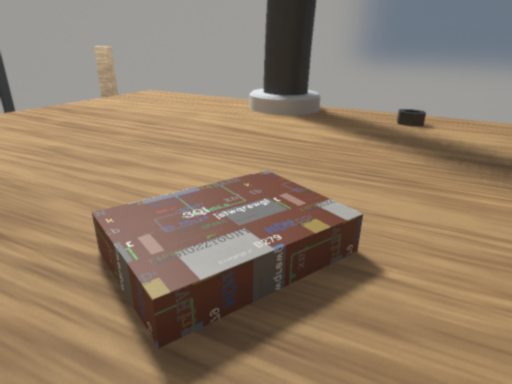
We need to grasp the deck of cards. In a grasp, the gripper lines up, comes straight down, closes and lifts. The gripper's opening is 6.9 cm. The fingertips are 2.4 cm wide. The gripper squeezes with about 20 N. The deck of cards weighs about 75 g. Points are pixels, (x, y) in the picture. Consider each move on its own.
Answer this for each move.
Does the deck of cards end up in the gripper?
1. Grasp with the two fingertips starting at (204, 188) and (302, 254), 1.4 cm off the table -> Yes
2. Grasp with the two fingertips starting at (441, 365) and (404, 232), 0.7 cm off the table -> No
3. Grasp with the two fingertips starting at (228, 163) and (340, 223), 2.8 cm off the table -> No
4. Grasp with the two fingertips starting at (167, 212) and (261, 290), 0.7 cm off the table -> Yes
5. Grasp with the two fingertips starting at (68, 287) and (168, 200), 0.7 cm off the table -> No
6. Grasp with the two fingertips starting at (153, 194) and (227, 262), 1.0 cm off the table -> No
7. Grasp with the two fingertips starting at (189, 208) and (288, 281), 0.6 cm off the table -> Yes
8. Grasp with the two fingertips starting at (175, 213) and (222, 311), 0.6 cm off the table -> No
